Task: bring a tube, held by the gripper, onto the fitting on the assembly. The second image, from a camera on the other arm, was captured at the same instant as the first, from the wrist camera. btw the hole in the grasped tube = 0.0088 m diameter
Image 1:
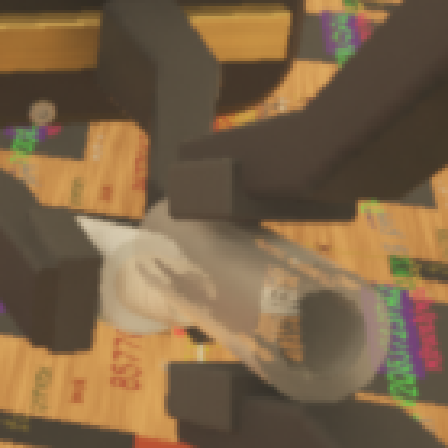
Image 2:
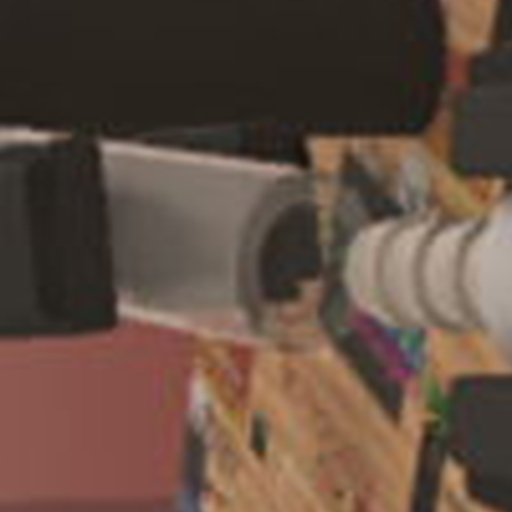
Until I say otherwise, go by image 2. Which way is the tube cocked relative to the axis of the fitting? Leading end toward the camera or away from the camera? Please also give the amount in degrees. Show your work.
Leading end at (306, 262)
20 mm back along its center line: (146, 232)
If it were straight, that would be at (123, 255)
The difference has a component of 20.4 px away from the camera
At about 9.36 px/mm, that's 20.4 / 9.36 = 2.2 mm
Its rear end leans asin(2.2 / 20) = 6° that way, so its leading end points toward the camera
So: 6° toward
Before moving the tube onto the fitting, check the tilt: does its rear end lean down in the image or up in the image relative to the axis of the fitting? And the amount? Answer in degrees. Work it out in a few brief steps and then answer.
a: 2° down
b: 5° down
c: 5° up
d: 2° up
Leading end at (306, 262)
20 mm back along its center line: (146, 232)
If it were straight, that would be at (123, 255)
The difference has a component of 23.3 px up in the image
At about 12.59 px/mm, that's 23.3 / 12.59 = 1.9 mm
Its rear end leans asin(1.9 / 20) = 5° that way, so its leading end points down in the image
So: c
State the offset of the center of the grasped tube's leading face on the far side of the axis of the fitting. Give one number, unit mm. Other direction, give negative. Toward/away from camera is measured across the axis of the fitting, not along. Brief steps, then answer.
Image 2: leading end at (306, 262), fitting at (376, 270)
Image 1: leading end at (187, 247), fitting at (191, 297)
Let g be the gap along the axis, d the offset away from image 2's camera, and s the offset downward in image 2
s ≈ -0.4 mm
In image 2 it looks 5.1 mm out along the axis: 0.74 g - 0.68 d = 5.1
In image 1 it looks -5.8 mm across the axis (down is positive): 0.93 d - 0.37 s = -5.8
Solving: g = 1.0 mm, d = -6.4 mm
So: -6.4
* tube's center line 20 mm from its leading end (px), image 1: (245, 285)
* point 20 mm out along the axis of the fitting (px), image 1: (264, 320)
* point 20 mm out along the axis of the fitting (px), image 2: (190, 262)
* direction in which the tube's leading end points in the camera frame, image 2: [0.50, 0.04, -0.86]
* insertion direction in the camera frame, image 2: [0.60, -0.04, -0.80]
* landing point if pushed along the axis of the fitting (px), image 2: (316, 262)
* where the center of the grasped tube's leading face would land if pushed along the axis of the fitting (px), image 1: (184, 246)
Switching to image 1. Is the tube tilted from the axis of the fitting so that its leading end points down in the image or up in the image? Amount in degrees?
8° up
